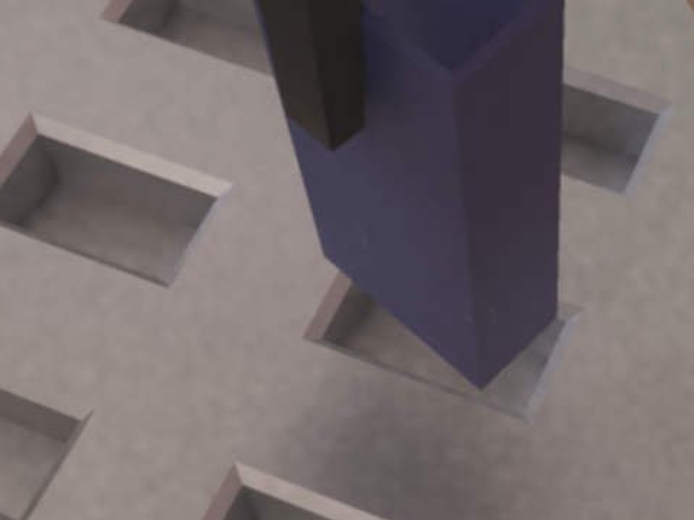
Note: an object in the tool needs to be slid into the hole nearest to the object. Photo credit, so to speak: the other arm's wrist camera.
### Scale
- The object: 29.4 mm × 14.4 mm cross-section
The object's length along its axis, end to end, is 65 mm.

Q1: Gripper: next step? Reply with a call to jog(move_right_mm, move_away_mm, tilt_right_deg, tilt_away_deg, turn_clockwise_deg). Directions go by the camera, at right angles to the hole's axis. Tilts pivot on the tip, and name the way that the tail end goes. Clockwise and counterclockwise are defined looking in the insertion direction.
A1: jog(0.8, 6.3, 4, 5, -22)
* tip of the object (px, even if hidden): (439, 289)
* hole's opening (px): (444, 323)
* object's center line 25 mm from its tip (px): (425, 187)
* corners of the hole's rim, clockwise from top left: (368, 243), (567, 314), (524, 408), (320, 332)
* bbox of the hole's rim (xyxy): [320, 243, 567, 408]
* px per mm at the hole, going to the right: 6.8
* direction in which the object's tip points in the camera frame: [0.07, 0.39, 0.92]
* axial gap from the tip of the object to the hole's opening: 18.3 mm
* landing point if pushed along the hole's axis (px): (438, 360)
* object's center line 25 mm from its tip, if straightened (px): (440, 172)
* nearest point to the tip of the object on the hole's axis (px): (445, 251)
